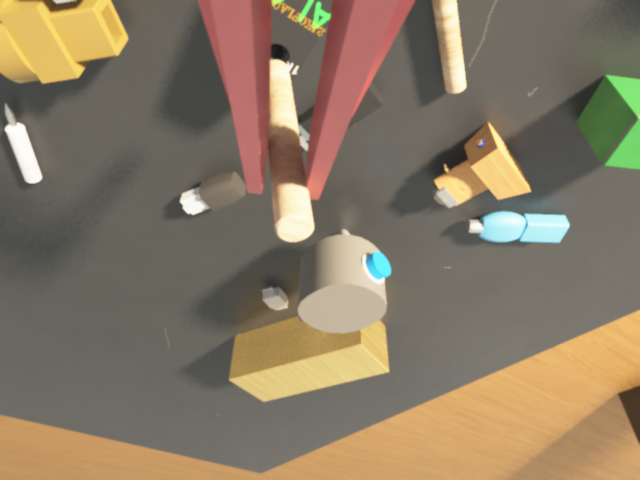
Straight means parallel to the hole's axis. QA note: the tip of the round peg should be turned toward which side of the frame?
Right
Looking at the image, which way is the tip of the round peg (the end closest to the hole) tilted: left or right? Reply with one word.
left
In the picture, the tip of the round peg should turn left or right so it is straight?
right
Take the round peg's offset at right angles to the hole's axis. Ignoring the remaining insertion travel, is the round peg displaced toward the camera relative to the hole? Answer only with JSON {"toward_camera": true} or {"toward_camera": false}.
{"toward_camera": true}
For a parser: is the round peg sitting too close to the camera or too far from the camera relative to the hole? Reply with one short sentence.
It is too close to the camera.
